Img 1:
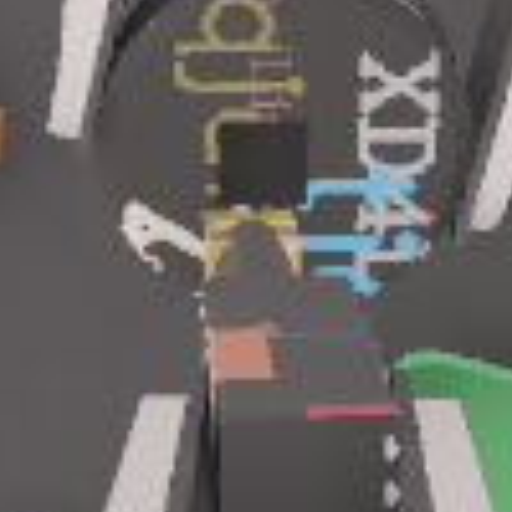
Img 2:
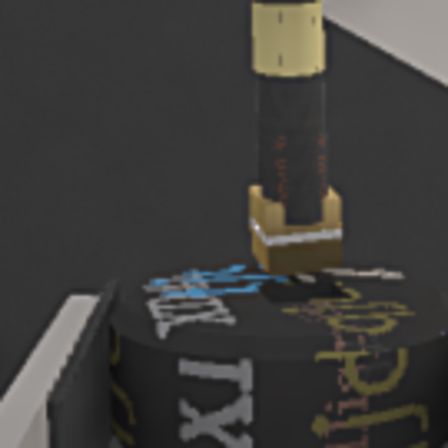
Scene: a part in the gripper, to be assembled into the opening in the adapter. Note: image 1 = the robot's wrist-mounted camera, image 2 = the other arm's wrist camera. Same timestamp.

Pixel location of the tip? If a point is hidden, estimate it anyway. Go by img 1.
x=247, y=252
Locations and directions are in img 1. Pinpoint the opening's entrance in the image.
x=262, y=162
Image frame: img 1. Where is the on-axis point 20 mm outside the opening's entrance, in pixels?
x=265, y=236
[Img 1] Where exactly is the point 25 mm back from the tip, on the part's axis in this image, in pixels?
x=263, y=330
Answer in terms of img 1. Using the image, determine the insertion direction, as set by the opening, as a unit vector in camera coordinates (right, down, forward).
[-0.04, -0.36, 0.93]
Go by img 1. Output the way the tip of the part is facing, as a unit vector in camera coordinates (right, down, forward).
[-0.10, -0.25, 0.96]
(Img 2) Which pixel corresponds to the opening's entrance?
x=302, y=291
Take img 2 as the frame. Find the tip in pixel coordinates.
x=296, y=262
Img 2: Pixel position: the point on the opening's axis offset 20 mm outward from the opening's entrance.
x=302, y=141
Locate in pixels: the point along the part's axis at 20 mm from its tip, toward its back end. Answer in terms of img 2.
x=291, y=124
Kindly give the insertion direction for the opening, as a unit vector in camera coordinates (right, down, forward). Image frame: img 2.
[0.00, 1.00, 0.06]
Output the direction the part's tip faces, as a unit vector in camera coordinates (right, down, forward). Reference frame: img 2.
[0.04, 0.98, 0.19]
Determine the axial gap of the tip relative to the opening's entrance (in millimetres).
1.7
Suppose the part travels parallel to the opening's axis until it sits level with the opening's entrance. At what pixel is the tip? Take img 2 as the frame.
x=296, y=274
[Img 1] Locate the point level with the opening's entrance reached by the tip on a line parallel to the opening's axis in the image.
x=247, y=245
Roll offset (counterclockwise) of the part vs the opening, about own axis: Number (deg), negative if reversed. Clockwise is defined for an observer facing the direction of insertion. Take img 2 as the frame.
0
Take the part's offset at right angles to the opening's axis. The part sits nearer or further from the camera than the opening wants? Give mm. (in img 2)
Further, 11.1 mm.
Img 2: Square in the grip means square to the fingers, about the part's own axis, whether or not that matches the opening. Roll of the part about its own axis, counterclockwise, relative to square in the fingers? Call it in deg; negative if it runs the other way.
0
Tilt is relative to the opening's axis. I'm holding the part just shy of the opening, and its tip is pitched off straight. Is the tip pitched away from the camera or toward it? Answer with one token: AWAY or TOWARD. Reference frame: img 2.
AWAY
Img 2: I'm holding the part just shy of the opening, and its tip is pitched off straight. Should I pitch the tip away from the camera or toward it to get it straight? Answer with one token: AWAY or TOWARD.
TOWARD
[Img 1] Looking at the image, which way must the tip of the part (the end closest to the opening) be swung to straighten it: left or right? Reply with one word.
right
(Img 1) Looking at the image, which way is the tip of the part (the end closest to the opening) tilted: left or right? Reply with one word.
left
